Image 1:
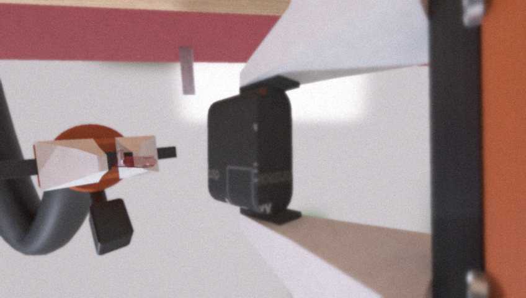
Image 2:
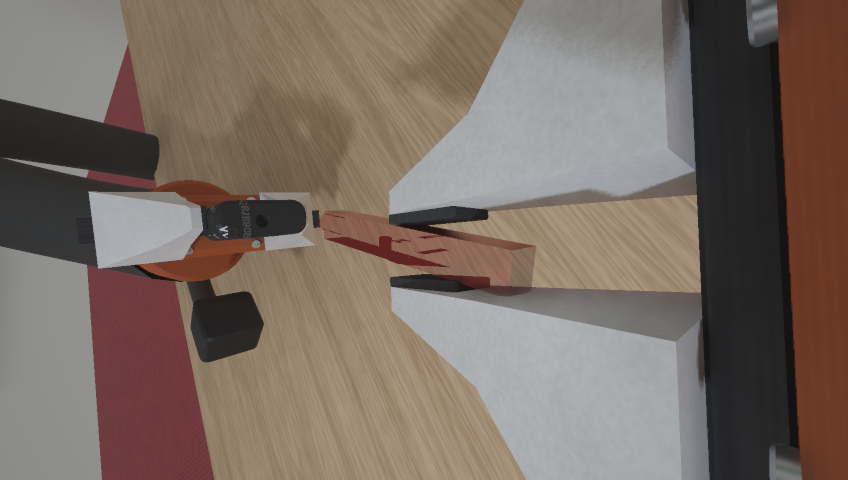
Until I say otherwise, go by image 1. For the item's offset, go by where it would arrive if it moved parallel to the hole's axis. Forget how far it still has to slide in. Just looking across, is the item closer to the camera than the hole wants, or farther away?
closer
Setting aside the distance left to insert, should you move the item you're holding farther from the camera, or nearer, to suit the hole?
Farther
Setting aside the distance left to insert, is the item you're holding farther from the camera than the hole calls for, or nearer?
Nearer
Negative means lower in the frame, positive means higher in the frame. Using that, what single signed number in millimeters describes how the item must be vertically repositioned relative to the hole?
+4.5 mm
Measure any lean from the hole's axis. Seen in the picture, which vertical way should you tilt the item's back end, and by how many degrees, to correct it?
Up, 2°
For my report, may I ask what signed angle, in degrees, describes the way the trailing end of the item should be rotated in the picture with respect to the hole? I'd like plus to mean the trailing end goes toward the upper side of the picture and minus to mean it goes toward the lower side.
+2°
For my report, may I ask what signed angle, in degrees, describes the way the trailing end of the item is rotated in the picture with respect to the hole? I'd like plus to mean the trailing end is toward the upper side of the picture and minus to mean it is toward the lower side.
-2°
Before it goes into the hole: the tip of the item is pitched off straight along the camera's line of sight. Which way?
Away from the lens
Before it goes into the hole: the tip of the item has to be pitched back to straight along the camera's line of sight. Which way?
Toward the lens
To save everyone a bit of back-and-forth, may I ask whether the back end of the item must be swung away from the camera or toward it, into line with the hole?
Away
